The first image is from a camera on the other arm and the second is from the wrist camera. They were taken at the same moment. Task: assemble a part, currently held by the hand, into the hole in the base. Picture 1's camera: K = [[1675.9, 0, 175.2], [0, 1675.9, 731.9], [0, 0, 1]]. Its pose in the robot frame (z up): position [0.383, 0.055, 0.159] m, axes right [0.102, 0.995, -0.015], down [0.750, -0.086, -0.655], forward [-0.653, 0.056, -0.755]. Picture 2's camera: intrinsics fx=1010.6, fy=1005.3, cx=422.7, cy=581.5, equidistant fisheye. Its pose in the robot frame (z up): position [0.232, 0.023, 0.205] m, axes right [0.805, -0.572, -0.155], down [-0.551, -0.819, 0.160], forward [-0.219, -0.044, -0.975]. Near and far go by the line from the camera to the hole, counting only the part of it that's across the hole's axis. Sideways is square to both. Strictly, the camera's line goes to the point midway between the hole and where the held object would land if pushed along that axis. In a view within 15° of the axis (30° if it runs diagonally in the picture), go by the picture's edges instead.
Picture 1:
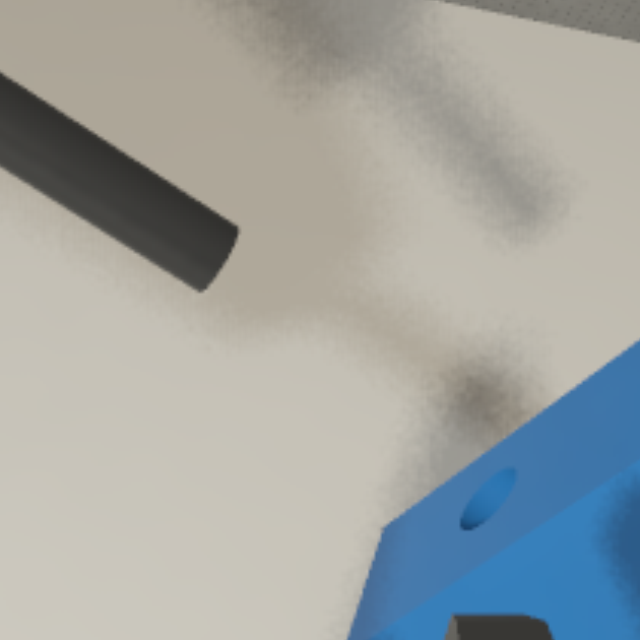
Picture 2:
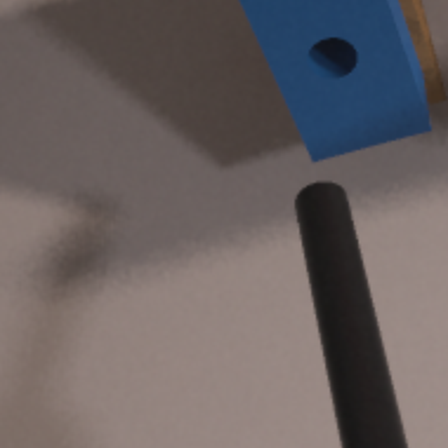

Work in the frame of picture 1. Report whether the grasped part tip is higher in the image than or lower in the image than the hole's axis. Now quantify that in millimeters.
higher, 0.9 mm
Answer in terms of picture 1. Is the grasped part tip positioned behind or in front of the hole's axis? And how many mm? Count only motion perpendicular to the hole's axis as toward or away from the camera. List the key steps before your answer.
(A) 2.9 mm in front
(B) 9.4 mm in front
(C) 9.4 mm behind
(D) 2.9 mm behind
Picture 1: tip at (218, 259), hole at (488, 498)
Picture 2: tip at (320, 201), hole at (332, 58)
Let g be the gap along the axis, d the offset away from picture 1's camera, and s the offset downward in picture 1
s ≈ -0.9 mm
In picture 1 it looks 41.0 mm out along the axis: 0.93 g + 0.35 d = 41.0
In picture 2 it looks -2.5 mm across the axis (right is positive): -0.61 d + 0.79 s = -2.5
Solving: g = 43.0 mm, d = 2.9 mm
So: D
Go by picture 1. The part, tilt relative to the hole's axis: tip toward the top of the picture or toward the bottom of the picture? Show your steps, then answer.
Tip at (218, 259)
20 mm back along its center line: (67, 163)
If it were straight, that would be at (80, 142)
The difference has a component of 24.2 px toward the bottom of the picture
At about 9.31 px/mm, that's 24.2 / 9.31 = 2.6 mm
Its tail end leans asin(2.6 / 20) = 7° that way, so its tip points toward the top of the picture
So: up
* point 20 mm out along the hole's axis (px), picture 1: (365, 394)
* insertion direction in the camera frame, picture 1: [0.77, 0.56, 0.30]
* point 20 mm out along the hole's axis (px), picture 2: (334, 114)
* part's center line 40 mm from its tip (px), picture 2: (362, 393)
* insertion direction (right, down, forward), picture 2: [-0.08, -0.87, 0.49]
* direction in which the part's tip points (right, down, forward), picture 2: [-0.20, -0.88, 0.44]
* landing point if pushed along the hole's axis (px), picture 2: (319, 67)
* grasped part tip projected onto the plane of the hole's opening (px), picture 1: (486, 487)
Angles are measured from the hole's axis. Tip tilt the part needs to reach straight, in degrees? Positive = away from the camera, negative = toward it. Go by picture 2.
+3°
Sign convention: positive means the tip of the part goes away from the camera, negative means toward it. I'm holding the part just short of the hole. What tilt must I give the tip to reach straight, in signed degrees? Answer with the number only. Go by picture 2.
3
